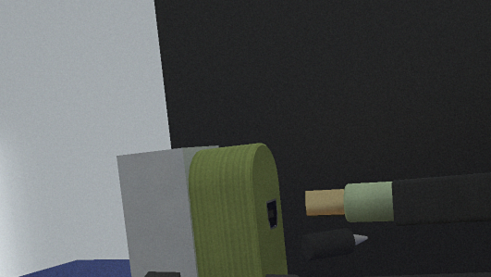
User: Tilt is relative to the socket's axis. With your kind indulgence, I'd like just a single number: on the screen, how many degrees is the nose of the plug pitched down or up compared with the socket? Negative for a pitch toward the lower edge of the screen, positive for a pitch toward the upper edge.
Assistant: +2°
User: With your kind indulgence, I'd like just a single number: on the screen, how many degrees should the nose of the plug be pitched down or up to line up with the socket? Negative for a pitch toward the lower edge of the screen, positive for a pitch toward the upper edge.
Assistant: -2°
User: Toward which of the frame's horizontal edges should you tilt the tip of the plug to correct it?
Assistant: Toward the bottom edge
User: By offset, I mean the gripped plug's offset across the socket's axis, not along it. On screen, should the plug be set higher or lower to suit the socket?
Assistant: lower
